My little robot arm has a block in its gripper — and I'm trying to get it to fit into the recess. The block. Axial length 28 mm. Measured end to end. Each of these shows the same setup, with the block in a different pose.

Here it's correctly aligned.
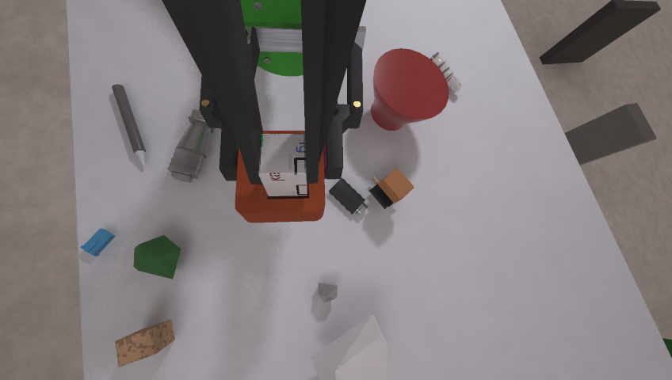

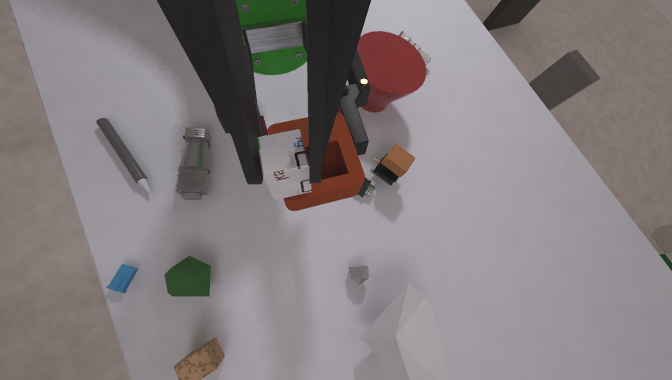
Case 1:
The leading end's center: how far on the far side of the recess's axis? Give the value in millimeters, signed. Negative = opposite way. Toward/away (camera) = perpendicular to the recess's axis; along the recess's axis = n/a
-11.2
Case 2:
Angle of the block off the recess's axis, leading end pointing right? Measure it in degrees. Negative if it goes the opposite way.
2
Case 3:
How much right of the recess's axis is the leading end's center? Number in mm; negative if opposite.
-18.6
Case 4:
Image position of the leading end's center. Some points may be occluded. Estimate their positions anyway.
(289, 179)
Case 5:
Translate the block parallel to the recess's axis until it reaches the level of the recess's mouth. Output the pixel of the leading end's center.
(289, 181)
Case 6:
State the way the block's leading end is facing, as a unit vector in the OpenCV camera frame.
[-0.04, 0.37, 0.93]
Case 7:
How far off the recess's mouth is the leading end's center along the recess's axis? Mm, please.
1.7 mm

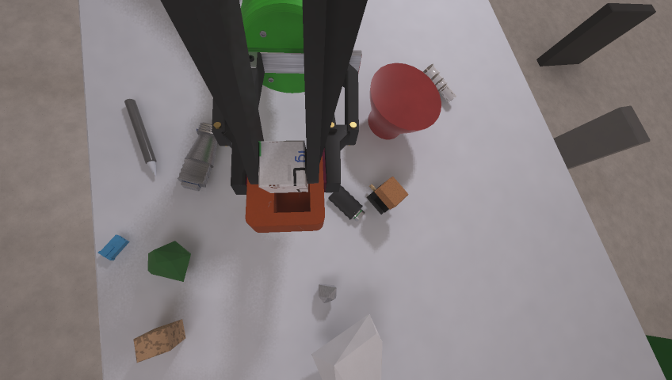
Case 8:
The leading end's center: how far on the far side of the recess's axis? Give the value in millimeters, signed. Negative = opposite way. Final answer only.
3.8
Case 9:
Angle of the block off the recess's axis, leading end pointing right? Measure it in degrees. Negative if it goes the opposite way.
5
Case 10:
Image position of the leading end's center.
(289, 174)
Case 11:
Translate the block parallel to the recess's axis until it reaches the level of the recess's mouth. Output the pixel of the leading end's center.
(292, 188)
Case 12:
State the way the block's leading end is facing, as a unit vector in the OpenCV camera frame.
[-0.05, 0.08, 1.00]
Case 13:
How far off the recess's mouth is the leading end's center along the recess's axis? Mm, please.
21.6 mm
